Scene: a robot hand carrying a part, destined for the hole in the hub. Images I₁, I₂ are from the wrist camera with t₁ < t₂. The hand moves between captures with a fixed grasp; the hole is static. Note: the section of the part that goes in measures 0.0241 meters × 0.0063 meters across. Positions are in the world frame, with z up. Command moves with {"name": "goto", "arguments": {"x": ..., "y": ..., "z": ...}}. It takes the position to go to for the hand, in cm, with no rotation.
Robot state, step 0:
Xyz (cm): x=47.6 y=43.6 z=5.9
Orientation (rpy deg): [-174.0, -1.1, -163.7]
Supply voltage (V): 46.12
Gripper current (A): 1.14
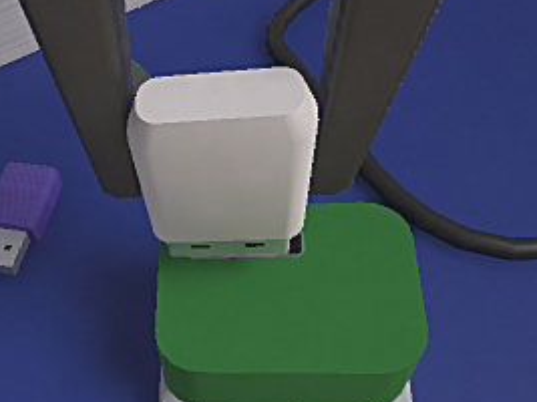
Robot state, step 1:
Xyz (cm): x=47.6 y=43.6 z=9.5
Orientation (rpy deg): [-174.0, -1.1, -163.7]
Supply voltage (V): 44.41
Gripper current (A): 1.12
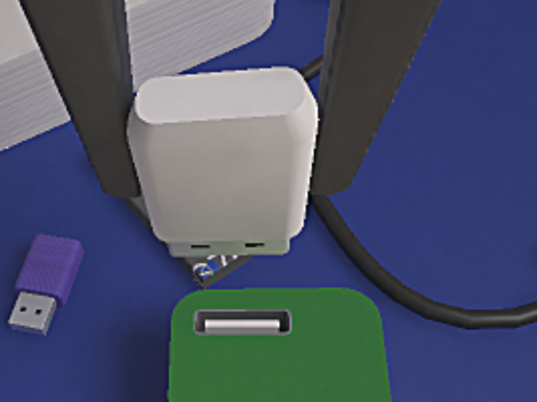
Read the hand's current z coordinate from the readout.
9.5 cm
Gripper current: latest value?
1.12 A
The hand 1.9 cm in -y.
{"name": "goto", "arguments": {"x": 47.6, "y": 41.7, "z": 9.5}}
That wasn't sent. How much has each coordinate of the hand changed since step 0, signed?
x=0.0 y=0.0 z=3.6
